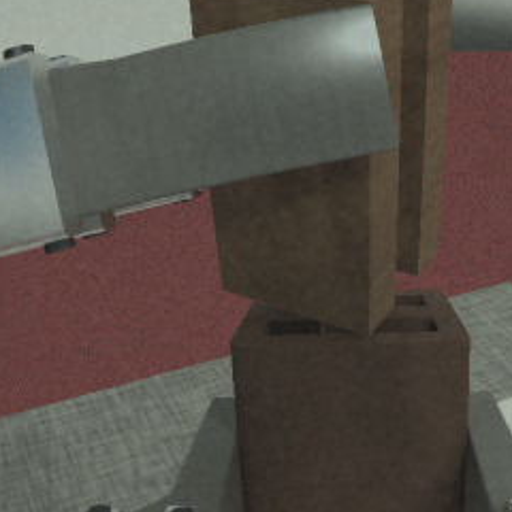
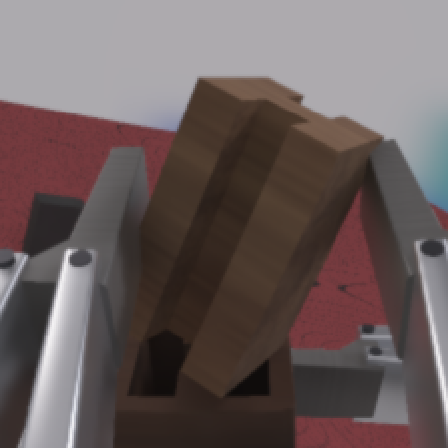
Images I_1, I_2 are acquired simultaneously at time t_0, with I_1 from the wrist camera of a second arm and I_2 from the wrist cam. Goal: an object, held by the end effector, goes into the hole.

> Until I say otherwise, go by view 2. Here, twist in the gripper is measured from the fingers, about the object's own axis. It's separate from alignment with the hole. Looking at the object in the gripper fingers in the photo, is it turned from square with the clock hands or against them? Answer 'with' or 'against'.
with
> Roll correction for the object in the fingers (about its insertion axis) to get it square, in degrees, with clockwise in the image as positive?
-28°
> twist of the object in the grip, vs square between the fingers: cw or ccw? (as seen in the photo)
cw
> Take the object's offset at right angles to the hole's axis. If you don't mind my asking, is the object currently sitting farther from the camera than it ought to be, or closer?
closer
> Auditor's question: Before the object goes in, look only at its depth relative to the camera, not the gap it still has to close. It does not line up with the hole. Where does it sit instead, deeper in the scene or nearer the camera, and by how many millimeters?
Nearer the camera, 3.3 mm
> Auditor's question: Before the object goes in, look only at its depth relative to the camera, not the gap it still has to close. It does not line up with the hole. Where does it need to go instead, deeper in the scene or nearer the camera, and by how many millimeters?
Deeper in the scene, 3.3 mm
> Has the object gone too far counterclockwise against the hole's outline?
No
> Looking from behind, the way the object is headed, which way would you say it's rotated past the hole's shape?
Clockwise.
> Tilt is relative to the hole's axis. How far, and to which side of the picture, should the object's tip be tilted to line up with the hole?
24° to the right
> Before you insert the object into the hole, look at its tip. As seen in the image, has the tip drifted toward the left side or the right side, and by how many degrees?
The left side, 24 degrees
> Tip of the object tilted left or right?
Left
